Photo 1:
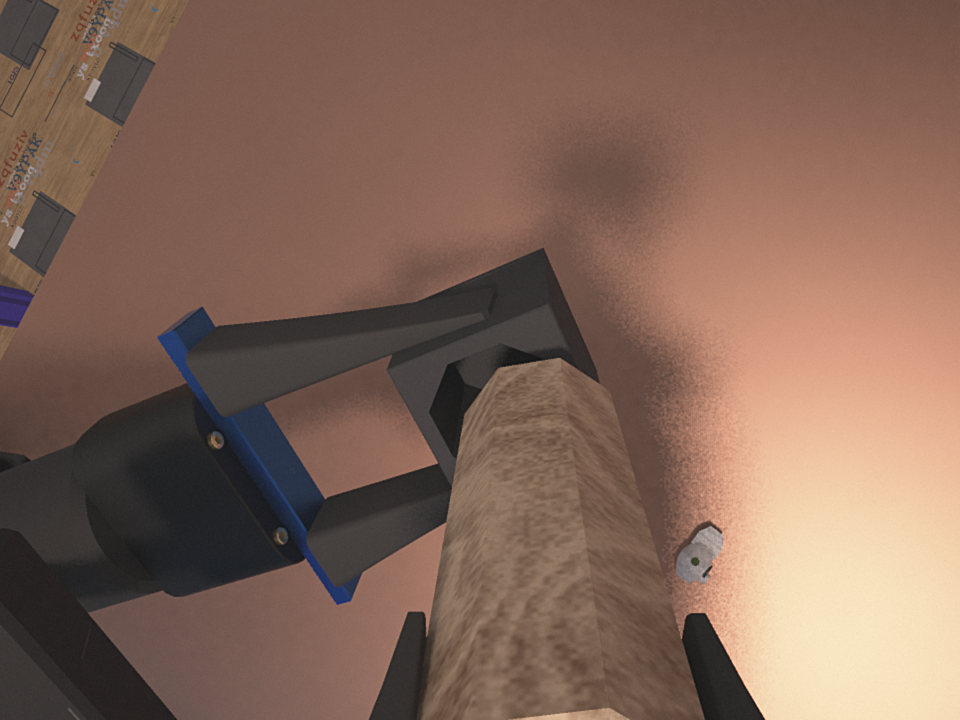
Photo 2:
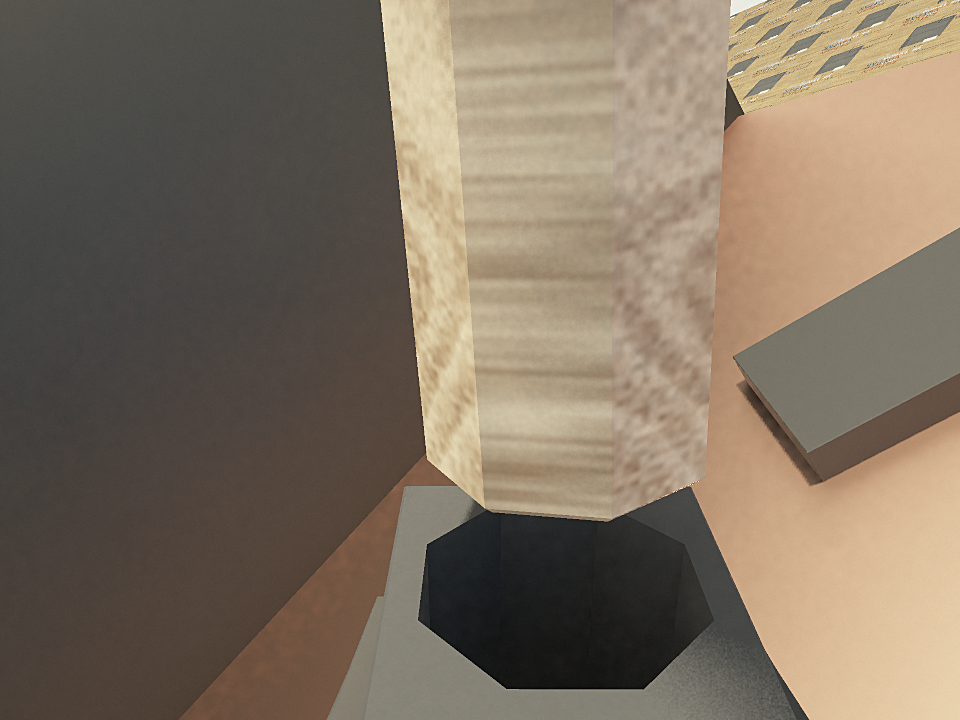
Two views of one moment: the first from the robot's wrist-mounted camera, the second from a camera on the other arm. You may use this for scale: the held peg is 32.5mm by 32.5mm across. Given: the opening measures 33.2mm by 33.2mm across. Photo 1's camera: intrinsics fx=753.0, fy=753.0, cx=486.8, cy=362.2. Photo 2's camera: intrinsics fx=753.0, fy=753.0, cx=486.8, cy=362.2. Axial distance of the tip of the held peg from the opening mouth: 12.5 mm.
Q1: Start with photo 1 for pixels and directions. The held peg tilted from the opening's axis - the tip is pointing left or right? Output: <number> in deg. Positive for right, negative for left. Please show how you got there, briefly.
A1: Tip at (541, 427)
50 mm back along its center line: (549, 559)
If it were straight, that would be at (548, 575)
The difference has a component of 0.2 px right
At about 6.11 px/mm, that's 0.2 / 6.11 = 0.0 mm
Its back end leans asin(0.0 / 50) = 0° that way
Answer: 0
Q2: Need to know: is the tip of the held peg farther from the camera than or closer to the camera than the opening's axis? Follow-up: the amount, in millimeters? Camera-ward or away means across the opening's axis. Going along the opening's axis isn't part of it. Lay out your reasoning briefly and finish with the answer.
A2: Photo 1: tip at (541, 427), opening at (502, 411)
Photo 2: tip at (567, 449), opening at (560, 579)
Let g be the gap along the axis, d the offset away from photo 1's camera, and s the offset to the right in photo 1
s ≈ 9.1 mm
In photo 1 it looks 3.2 mm out along the axis: 0.47 g + 0.88 d - 0.05 s = 3.2
In photo 2 it looks 15.7 mm out along the axis: 0.77 g - 0.18 d + 0.61 s = 15.7
Solving: g = 12.6 mm, d = -2.6 mm
Answer: Closer, 2.6 mm
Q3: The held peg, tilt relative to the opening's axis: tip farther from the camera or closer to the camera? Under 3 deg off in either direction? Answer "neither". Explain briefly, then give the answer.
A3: If it were straight, the held peg would be seen about 29° from end-on
It's seen about 25° from end-on
Its back end leans 29 - 25 = 4° closer to the camera, so its tip points farther from the camera
Answer: Farther
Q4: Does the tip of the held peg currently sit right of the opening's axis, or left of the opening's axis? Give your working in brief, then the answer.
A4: Tip at (541, 427), opening at (502, 411)
Gap along the axis ≈ 12.5 mm
Pushed straight in, it lands at (540, 402)
Its miss has a component of 37.7 px right
Scale that way ≈ 4.15 px/mm
Offset = 37.7 / 4.15 = 9.1 mm
Answer: Right
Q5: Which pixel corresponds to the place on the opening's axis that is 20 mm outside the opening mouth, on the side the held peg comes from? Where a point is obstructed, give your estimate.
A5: (500, 454)
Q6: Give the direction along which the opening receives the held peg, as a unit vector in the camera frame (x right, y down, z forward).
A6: [0.04, -0.41, 0.91]
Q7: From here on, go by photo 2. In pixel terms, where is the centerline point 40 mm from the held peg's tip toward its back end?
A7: (560, 114)
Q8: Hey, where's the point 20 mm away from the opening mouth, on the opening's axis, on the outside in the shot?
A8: (567, 433)
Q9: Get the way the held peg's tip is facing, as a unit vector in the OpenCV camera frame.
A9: [0.06, 0.93, 0.37]
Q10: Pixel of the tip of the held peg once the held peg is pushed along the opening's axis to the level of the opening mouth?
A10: (563, 532)
